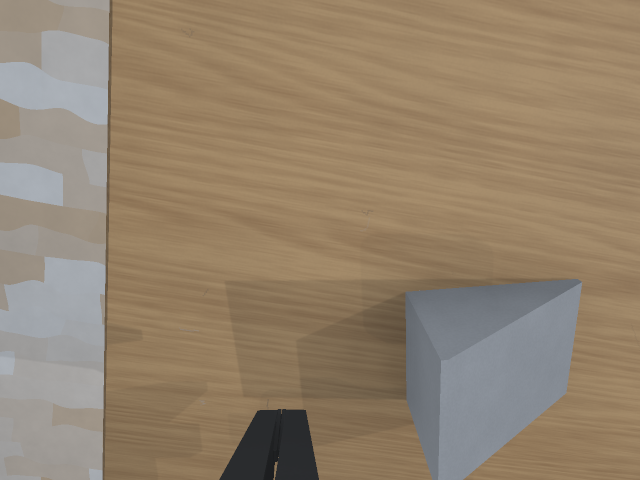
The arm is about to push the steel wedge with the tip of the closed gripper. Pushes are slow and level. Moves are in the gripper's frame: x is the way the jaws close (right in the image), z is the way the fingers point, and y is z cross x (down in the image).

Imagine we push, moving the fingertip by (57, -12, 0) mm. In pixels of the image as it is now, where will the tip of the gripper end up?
(470, 381)

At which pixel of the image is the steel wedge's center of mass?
(478, 367)

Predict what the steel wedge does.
It slides, and turns clockwise by about 20° (seen from above).
